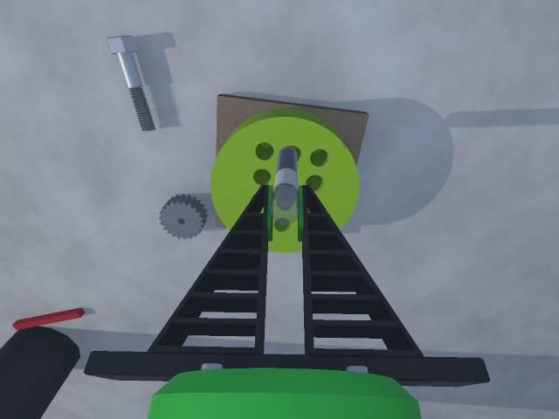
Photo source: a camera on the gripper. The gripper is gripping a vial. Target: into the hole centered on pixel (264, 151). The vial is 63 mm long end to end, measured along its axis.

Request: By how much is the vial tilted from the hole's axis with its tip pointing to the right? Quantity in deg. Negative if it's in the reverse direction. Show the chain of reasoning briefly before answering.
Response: Tip at (287, 154)
50 mm back along its center line: (285, 197)
If it were straight, that would be at (287, 191)
The difference has a component of 1.3 px to the left
At about 2.37 px/mm, that's 1.3 / 2.37 = 0.5 mm
Its back end leans asin(0.5 / 50) = 1° that way, so its tip points to the right
Answer: 1
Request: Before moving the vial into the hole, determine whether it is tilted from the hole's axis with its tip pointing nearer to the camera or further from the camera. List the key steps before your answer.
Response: Tip at (287, 154)
50 mm back along its center line: (285, 197)
If it were straight, that would be at (287, 191)
The difference has a component of 6.3 px further from the camera
At about 2.15 px/mm, that's 6.3 / 2.15 = 2.9 mm
Its back end leans asin(2.9 / 50) = 3° that way, so its tip points nearer to the camera
Answer: nearer
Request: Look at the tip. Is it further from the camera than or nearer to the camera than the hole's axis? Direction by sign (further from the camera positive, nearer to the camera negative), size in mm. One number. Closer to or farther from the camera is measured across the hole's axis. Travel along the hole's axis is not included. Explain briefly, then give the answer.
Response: Tip at (287, 154), hole at (264, 151)
Gap along the axis ≈ 19.5 mm
Pushed straight in, it lands at (287, 144)
Its miss has a component of 9.6 px nearer to the camera
Scale that way ≈ 1.55 px/mm
Offset = 9.6 / 1.55 = 6.2 mm
Answer: -6.2
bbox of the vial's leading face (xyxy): [279, 146, 295, 161]
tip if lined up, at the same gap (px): (262, 161)
